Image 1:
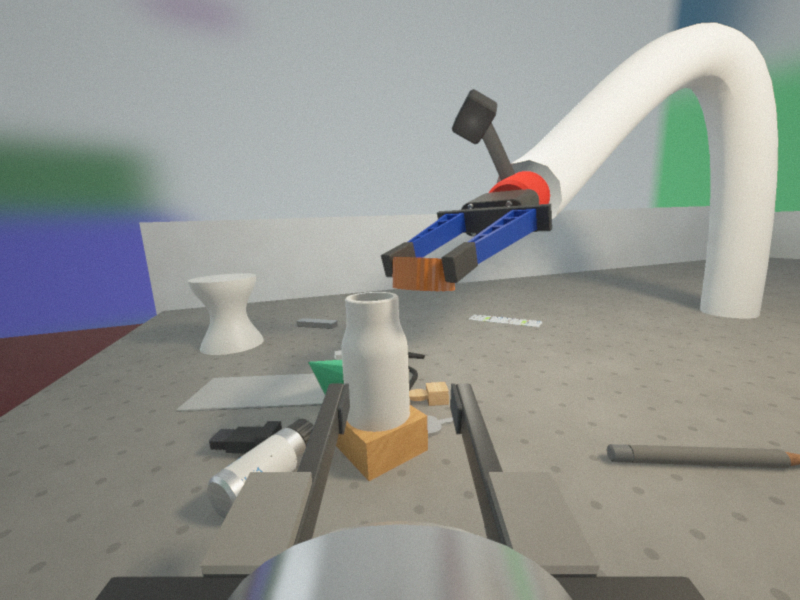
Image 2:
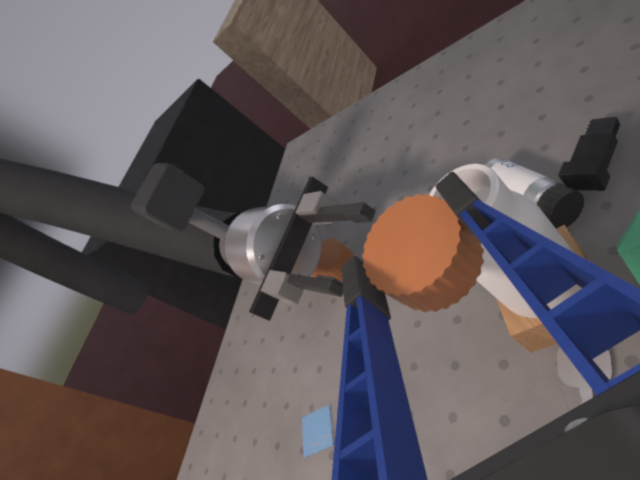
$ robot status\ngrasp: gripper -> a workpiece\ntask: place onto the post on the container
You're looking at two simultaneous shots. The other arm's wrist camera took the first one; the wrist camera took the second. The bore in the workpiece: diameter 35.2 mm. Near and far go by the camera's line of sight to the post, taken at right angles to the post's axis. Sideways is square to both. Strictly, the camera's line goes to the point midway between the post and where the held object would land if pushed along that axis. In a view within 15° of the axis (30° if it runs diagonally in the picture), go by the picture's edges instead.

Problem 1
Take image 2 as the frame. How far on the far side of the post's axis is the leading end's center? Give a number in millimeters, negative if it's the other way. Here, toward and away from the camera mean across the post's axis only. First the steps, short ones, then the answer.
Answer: Image 2: leading end at (433,262), post at (458,196)
Image 1: leading end at (423,288), post at (371,296)
Let g be the gap along the axis, d the offset away from image 2's camera, and s the offset downward in image 2
s ≈ 26.6 mm
In image 2 it looks -13.2 mm out along the axis: 0.73 g + 0.68 d - 0.06 s = -13.2
In image 1 it looks 3.6 mm out along the axis: 0.98 g - 0.15 d - 0.12 s = 3.6
Solving: g = 3.7 mm, d = -21.0 mm
Answer: -21.0
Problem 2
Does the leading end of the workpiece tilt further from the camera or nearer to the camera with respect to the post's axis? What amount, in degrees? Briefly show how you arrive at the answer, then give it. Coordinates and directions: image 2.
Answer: If it were straight, the workpiece would be seen about 43° from end-on
It's seen about 36° from end-on
Its rear end leans 43 - 36 = 7° nearer to the camera, so its leading end points further from the camera
Answer: Further, 7 degrees
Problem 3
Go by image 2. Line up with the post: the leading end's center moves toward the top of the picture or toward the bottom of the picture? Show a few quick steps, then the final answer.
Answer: Leading end at (433,262), post at (458,196)
Gap along the axis ≈ 3.7 mm
Pushed straight on, it lands at (438,266)
Its miss has a component of 65.7 px toward the bottom of the picture
Scale that way ≈ 2.47 px/mm
Offset = 65.7 / 2.47 = 26.6 mm
Answer: Up
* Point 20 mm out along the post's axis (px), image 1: (370,266)
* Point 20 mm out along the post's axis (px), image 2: (433,169)
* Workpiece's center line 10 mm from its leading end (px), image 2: (420,253)
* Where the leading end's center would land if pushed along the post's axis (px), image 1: (423,293)
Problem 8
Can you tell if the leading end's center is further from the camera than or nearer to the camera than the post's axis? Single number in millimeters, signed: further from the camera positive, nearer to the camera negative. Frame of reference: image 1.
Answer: +2.5
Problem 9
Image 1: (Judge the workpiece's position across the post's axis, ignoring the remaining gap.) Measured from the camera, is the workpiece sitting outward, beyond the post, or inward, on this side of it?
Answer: Outward
